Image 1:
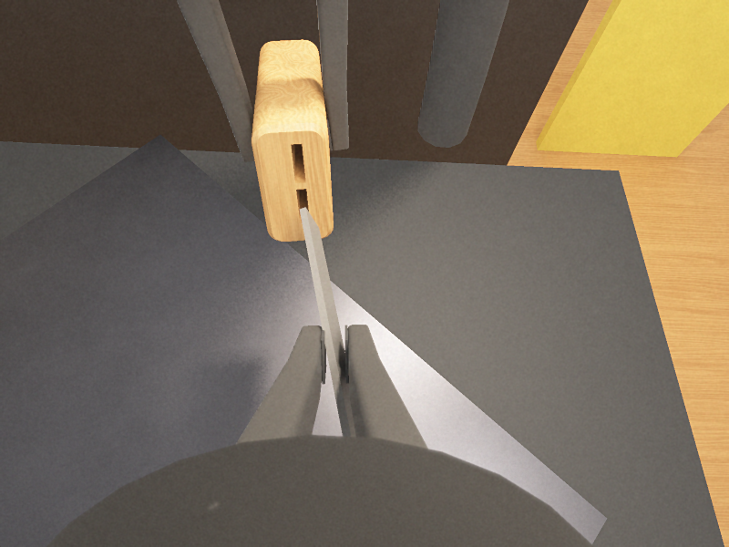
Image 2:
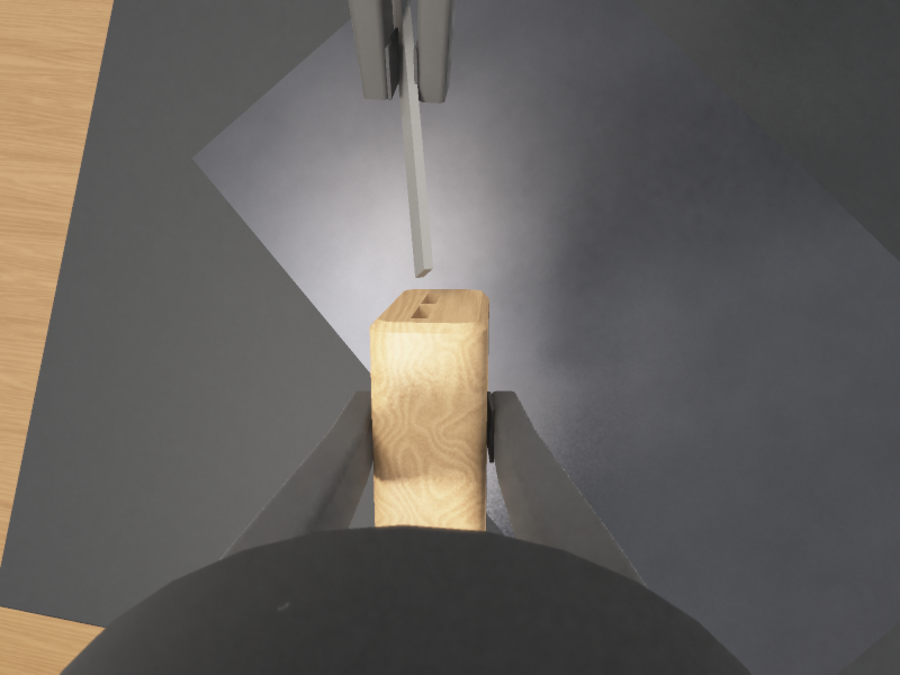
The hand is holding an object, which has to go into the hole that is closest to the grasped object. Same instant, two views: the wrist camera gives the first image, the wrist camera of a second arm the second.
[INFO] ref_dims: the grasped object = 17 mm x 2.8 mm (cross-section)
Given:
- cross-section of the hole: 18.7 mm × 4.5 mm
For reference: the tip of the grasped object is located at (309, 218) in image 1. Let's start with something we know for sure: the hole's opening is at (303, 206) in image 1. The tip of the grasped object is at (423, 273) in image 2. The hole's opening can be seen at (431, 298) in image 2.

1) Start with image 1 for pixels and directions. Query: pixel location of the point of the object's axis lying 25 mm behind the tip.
(319, 267)
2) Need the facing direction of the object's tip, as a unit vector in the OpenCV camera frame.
[-0.21, -0.84, 0.49]
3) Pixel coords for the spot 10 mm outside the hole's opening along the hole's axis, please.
(303, 220)
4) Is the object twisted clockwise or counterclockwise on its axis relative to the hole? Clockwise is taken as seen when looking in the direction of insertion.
counterclockwise
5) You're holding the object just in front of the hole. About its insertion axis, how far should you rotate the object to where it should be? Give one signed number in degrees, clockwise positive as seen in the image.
+17°
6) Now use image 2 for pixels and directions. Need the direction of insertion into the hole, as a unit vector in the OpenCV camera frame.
[0.00, 0.98, 0.21]
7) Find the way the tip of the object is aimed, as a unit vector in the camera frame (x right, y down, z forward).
[0.09, 0.99, -0.05]
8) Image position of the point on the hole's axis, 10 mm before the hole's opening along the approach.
(431, 266)
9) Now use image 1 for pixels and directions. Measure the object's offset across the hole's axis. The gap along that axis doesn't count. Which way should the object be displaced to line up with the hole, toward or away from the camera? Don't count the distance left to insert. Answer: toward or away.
toward
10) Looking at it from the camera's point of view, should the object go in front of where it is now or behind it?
front
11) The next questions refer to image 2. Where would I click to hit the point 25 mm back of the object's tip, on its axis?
(417, 193)
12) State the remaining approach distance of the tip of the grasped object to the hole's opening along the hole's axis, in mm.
7.6 mm
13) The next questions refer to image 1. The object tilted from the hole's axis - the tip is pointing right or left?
left
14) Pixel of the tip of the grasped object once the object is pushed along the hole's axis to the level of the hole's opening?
(308, 207)
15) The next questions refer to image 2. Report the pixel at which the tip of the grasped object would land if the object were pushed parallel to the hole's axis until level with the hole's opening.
(424, 297)
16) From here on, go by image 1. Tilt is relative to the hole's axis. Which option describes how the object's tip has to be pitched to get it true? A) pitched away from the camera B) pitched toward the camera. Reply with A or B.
A
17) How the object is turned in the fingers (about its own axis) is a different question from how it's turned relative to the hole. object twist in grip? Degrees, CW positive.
-16°
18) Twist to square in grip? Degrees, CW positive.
+16°
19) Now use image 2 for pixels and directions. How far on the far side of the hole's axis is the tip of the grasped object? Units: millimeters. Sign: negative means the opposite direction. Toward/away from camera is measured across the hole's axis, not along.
1.2
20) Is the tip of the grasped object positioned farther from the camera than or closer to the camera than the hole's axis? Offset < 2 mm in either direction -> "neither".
neither
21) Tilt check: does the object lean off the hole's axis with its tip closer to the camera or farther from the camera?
closer
